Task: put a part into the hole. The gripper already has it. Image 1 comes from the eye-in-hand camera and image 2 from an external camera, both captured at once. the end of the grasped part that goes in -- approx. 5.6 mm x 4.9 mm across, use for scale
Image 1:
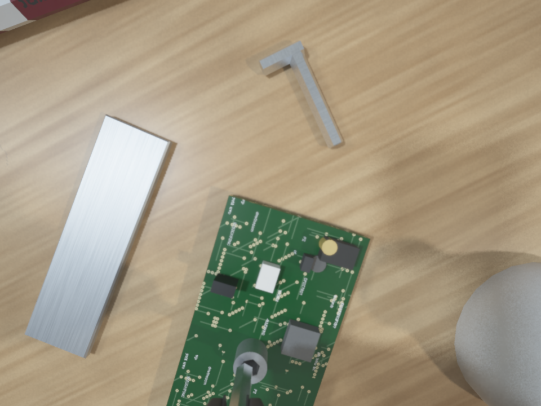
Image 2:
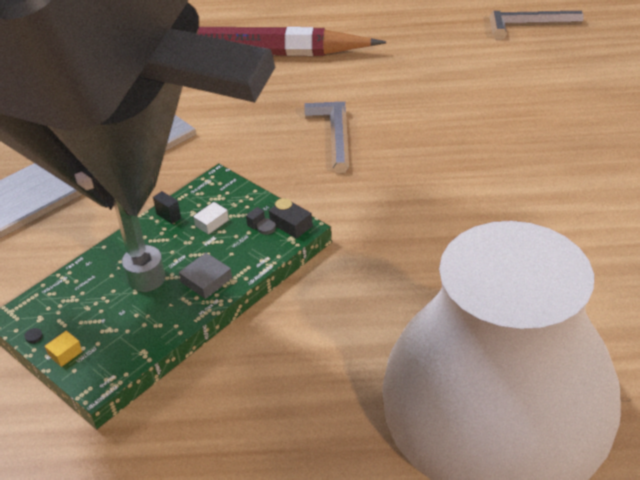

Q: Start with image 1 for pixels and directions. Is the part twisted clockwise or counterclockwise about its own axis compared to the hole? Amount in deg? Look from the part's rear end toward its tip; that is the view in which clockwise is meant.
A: Counterclockwise, 17°
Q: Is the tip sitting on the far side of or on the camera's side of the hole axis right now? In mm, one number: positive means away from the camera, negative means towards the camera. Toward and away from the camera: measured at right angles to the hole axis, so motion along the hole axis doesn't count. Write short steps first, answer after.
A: Image 1: tip at [244, 371], hole at [250, 368]
Image 2: tip at [136, 251], hole at [141, 258]
Let g be the gap along the axis, d the offset away from image 1's camera, and s the offset to the right in image 1
s ≈ -1.6 mm
In image 1 it looks 0.9 mm out along the axis: 0.58 g + 0.81 d + 0.01 s = 0.9
In image 2 it looks 2.3 mm out along the axis: 0.74 g - 0.43 d - 0.51 s = 2.3
Solving: g = 1.9 mm, d = -0.2 mm
Final answer: -0.2
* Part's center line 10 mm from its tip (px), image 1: [241, 395]
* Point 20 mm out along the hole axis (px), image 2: [128, 204]
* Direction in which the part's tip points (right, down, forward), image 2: [0.05, 0.74, 0.67]
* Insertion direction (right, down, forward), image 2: [0.05, 0.73, 0.68]
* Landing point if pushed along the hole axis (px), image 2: [137, 256]
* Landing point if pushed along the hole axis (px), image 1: [245, 367]
